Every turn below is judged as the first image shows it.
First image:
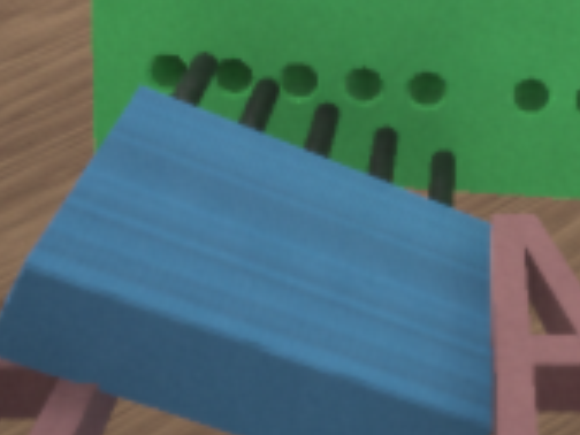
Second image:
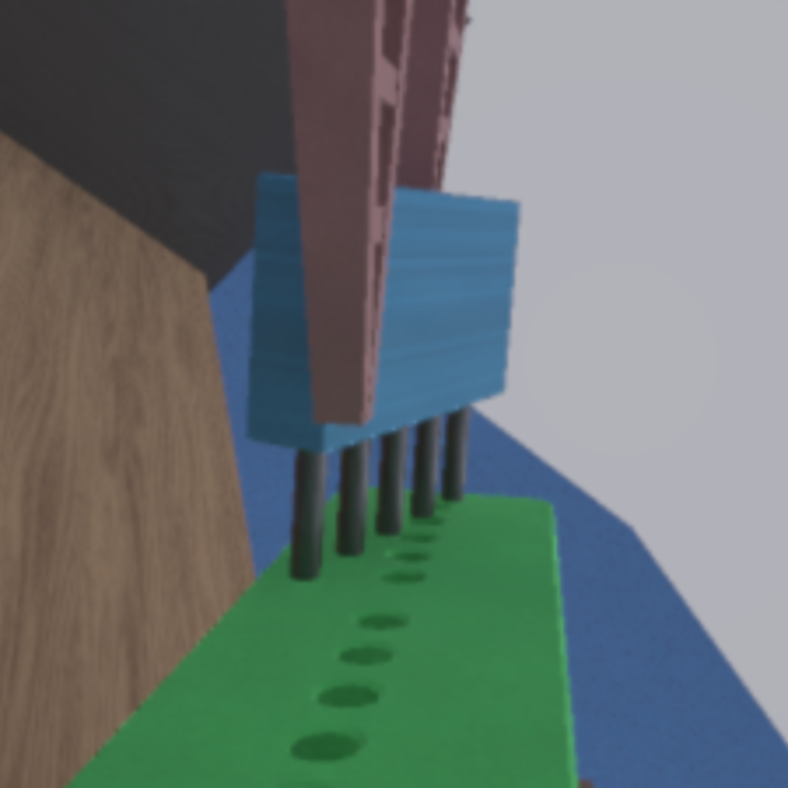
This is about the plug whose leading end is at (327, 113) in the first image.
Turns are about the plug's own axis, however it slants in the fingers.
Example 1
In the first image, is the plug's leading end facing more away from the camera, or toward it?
away
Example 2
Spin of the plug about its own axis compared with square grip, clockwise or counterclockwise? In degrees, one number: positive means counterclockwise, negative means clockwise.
-23
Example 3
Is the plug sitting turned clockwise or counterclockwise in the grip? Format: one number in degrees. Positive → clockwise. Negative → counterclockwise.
23
